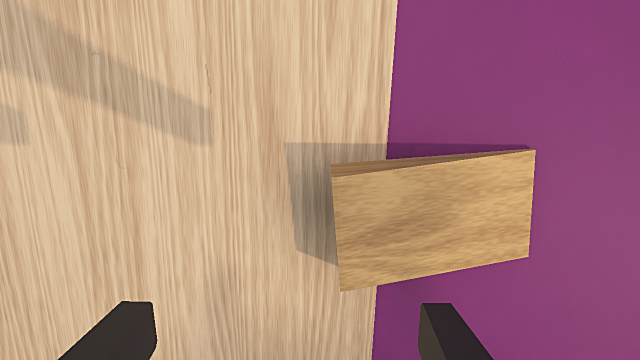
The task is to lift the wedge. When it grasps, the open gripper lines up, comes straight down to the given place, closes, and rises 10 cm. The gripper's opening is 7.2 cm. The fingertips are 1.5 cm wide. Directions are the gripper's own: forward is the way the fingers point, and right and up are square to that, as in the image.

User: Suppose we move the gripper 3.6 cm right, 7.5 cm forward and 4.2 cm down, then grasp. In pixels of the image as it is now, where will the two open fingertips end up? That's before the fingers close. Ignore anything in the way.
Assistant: [303, 301] and [454, 302]

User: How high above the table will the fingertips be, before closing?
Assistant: 1.3 cm

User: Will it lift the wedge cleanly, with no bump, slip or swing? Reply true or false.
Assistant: false
